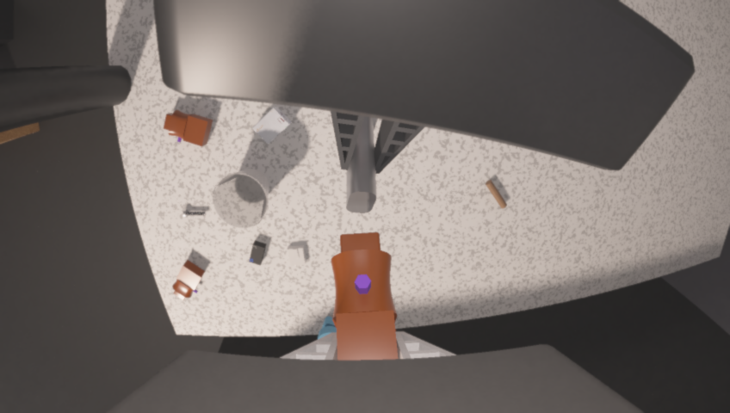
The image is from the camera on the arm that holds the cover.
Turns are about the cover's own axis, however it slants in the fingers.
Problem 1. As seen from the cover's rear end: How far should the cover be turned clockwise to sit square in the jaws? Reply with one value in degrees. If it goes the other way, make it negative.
0
